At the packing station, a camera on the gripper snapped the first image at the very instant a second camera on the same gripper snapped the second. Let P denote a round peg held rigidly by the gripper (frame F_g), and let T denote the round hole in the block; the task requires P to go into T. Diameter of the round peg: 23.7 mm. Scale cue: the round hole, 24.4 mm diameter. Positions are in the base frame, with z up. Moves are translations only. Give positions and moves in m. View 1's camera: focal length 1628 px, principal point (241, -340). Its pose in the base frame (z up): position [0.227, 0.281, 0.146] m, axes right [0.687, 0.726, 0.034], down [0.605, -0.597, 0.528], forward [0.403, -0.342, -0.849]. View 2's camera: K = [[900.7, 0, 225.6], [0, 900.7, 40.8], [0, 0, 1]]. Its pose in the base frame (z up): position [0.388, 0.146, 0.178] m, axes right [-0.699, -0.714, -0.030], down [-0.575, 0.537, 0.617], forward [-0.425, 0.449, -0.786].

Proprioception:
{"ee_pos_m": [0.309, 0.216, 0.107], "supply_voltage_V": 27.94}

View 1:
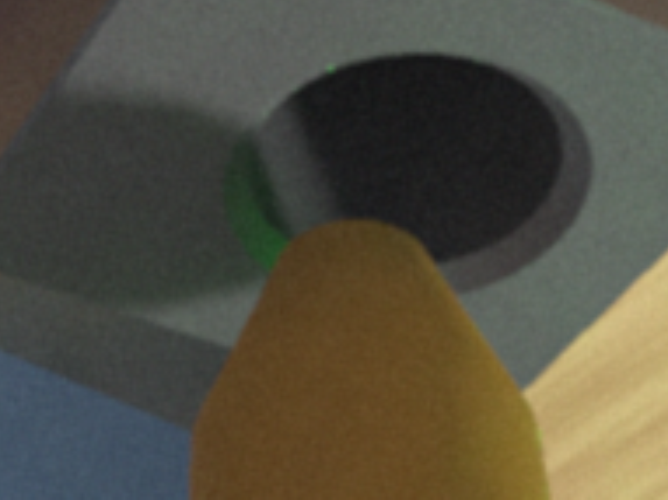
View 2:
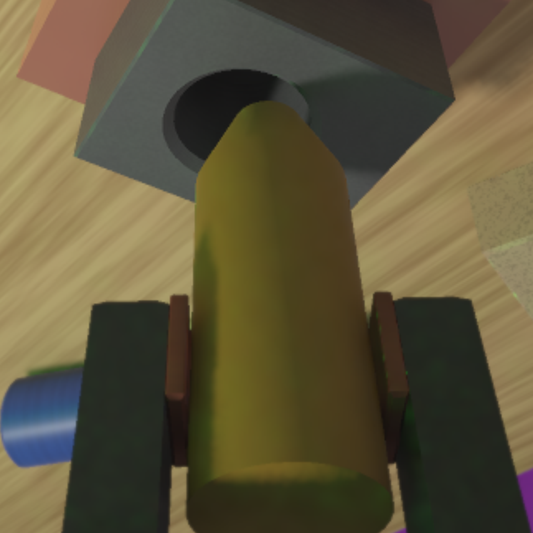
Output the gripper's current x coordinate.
0.309 m
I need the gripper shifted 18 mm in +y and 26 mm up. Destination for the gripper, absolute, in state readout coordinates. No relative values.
[0.309, 0.234, 0.133]
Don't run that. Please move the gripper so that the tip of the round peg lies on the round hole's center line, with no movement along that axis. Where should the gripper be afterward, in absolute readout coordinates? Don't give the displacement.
[0.309, 0.222, 0.107]
